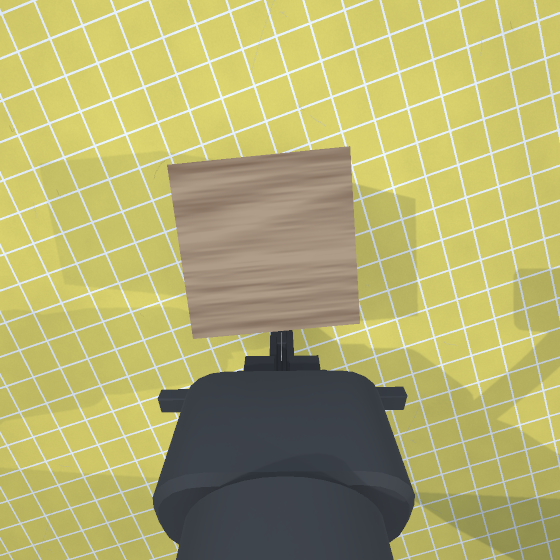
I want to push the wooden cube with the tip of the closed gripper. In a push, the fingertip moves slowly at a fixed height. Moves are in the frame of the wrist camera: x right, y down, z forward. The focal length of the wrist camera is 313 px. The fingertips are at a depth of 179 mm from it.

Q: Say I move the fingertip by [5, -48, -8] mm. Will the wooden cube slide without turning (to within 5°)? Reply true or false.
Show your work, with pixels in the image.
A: The push goes from [281, 334] to [291, 249].
In the image, it goes mostly up.
The center of mass is at [270, 243].
The push's line passes right of the center of mass.
Pushing up, right of the center of mass, turns it counterclockwise.
Answer: false
